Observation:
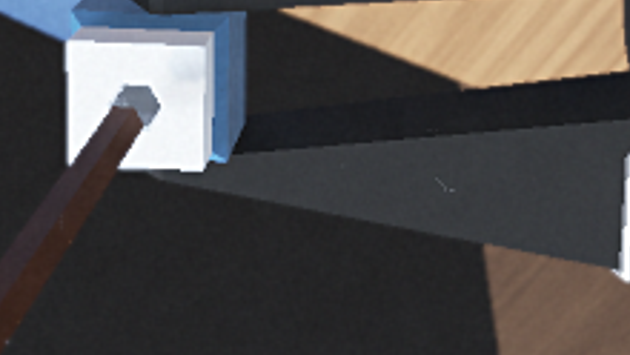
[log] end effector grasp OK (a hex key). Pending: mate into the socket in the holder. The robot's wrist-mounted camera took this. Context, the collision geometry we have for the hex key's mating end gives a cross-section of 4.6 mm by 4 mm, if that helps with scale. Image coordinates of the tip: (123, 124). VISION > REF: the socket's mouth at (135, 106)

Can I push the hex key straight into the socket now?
Yes. It's lined up and straight, so guide it straight in.
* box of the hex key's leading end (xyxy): [103, 105, 144, 142]
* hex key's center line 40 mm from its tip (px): (27, 265)
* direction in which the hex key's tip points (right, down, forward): [0.04, -0.20, 0.98]
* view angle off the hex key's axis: 20°
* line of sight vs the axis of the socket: 20°
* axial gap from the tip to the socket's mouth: 7 mm
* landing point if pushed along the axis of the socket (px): (135, 106)
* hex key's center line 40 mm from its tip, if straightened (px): (27, 265)
